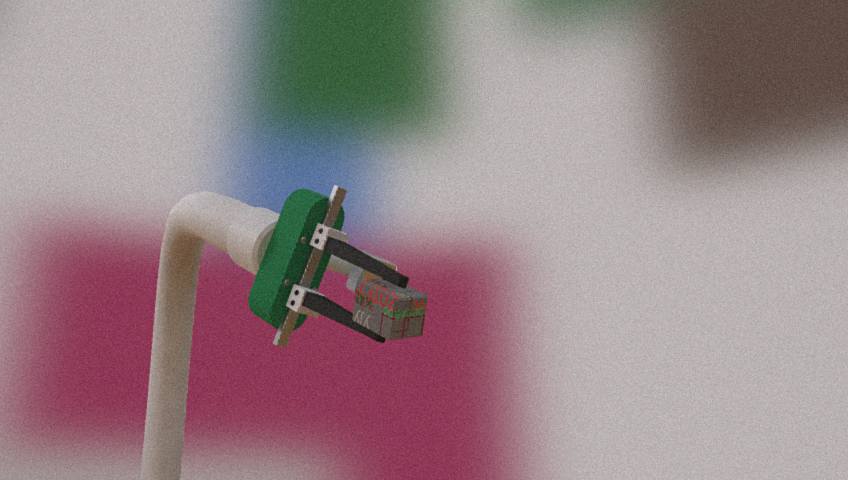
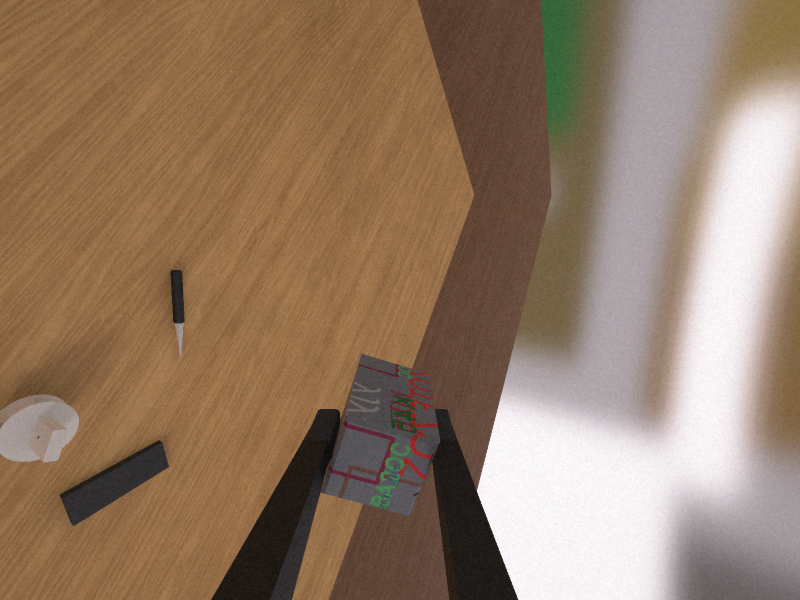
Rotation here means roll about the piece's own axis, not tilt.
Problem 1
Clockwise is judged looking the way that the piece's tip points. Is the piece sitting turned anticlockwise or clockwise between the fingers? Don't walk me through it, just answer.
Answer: Clockwise
